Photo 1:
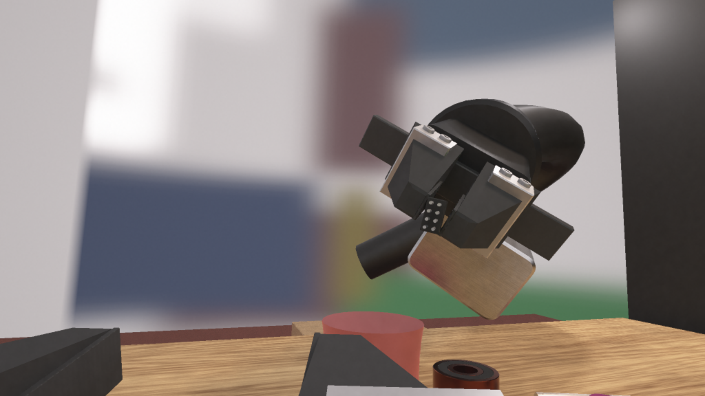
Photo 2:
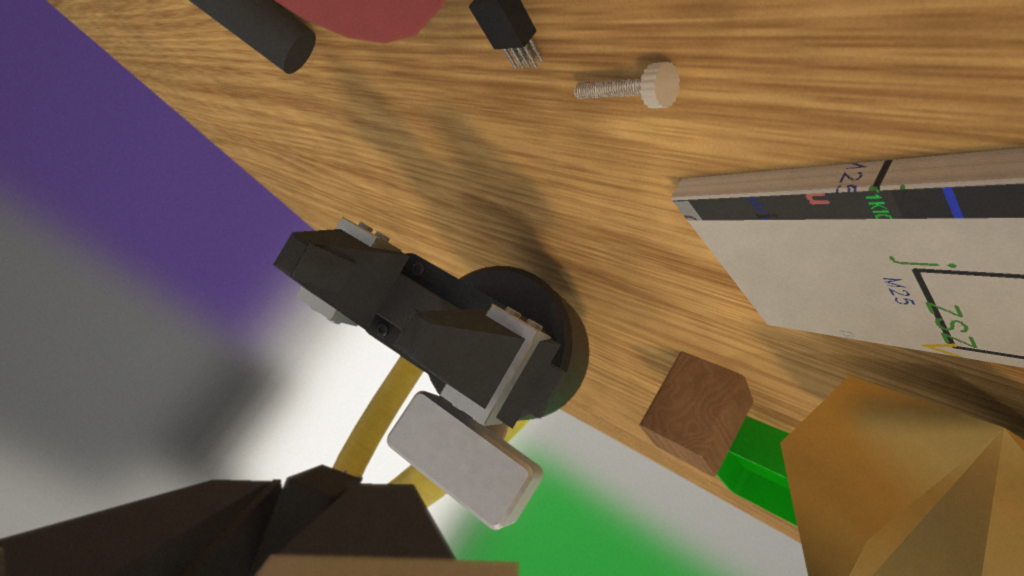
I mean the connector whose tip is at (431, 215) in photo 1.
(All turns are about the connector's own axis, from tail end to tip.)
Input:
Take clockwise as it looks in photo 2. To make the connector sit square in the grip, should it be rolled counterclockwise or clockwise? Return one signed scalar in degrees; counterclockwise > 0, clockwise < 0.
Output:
18
